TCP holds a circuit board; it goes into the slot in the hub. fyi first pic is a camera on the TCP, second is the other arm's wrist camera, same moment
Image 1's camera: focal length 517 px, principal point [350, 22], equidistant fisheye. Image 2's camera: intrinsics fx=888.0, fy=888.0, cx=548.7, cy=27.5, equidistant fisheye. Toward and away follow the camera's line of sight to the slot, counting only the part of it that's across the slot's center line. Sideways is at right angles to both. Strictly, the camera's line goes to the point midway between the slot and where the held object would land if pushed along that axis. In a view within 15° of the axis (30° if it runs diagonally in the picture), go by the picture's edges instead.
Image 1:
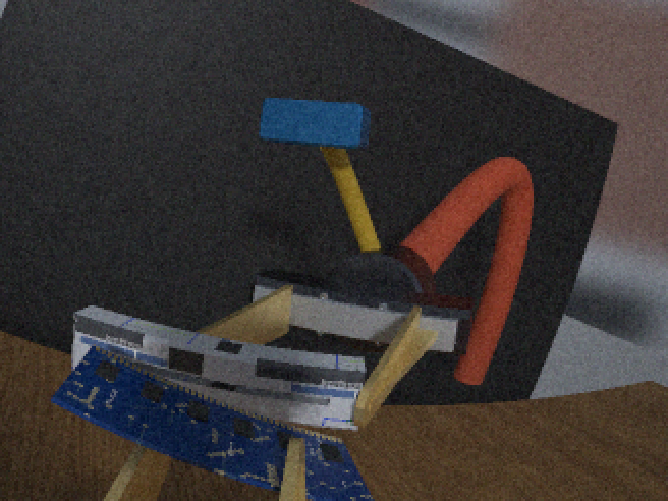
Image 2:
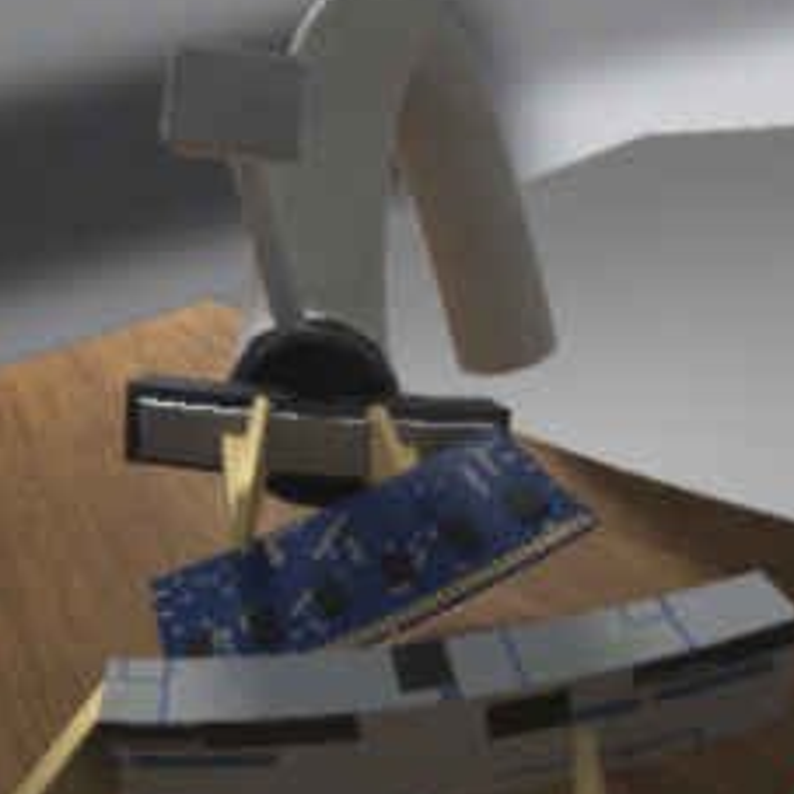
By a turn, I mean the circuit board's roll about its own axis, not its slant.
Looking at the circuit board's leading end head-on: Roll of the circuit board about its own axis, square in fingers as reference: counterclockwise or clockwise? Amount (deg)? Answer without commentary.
counterclockwise, 25°
